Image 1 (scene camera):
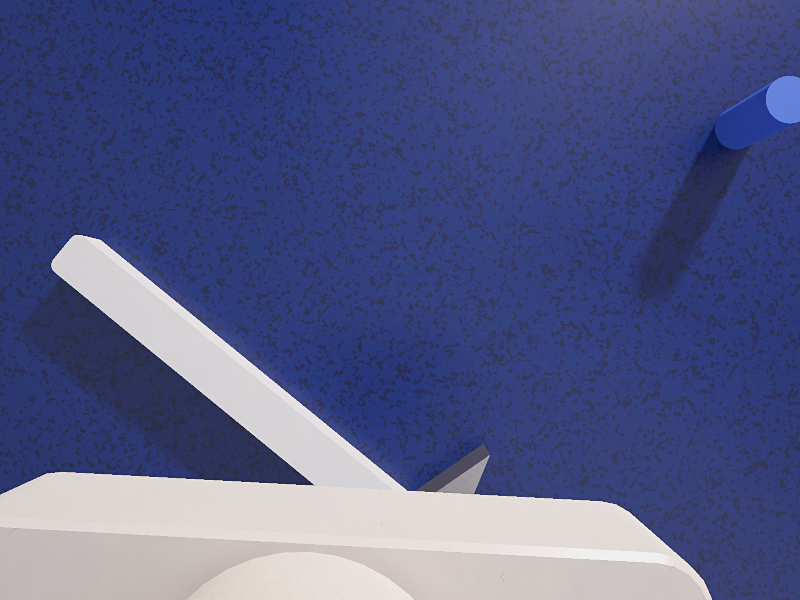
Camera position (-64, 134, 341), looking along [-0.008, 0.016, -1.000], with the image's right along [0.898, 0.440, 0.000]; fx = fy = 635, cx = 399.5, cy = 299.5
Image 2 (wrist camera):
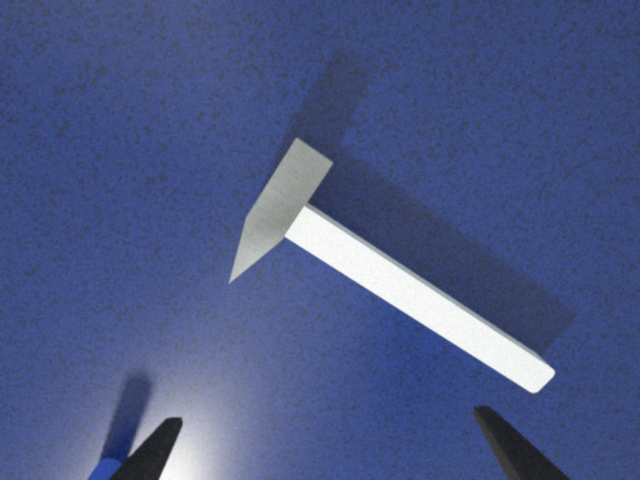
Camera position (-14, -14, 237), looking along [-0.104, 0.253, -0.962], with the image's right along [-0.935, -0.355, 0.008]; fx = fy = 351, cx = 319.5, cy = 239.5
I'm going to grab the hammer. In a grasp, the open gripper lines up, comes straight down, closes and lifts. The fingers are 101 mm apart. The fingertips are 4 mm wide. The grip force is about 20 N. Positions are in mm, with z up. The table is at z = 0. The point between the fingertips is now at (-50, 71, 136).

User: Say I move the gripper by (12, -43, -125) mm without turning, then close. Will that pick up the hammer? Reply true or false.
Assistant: false

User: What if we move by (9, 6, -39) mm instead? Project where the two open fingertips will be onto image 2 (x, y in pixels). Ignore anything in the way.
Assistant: (190, 360) and (412, 351)

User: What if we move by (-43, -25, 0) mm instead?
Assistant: (324, 400) and (620, 388)

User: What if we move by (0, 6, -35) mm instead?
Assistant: (208, 370) and (433, 362)

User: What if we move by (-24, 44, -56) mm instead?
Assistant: (242, 417) and (430, 410)

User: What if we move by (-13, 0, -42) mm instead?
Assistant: (243, 359) and (459, 350)

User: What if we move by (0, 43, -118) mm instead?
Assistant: (229, 338) and (372, 332)
